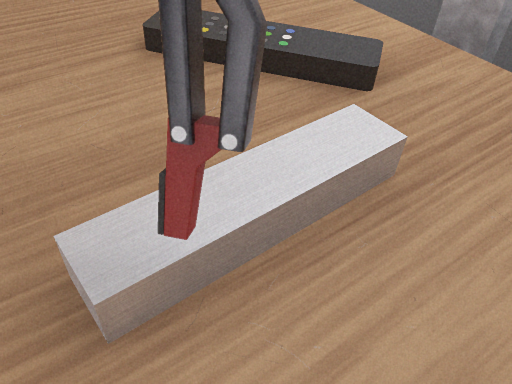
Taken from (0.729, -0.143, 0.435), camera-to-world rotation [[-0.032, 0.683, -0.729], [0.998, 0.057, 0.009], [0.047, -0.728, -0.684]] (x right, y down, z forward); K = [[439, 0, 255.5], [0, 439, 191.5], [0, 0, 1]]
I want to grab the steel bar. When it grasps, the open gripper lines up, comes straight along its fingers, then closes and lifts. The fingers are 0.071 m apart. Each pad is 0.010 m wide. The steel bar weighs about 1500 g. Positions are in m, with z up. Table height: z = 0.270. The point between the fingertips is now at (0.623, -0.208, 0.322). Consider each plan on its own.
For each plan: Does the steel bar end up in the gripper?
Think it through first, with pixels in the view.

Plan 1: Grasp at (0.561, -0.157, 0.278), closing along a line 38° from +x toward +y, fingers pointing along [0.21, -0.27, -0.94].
Open fingertips: (191, 153) and (266, 231)
Their height above the table: 0.008 m
Way in: a finger hits the steel bar at (295, 197).
Answer: No

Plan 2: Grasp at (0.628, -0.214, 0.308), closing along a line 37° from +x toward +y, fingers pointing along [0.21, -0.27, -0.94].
Open fingertips: (27, 188) and (89, 318)
Their height above the table: 0.038 m
Way in: clear.
Between the pads: nothing. They close 0.026 m to the side of it.
Answer: No
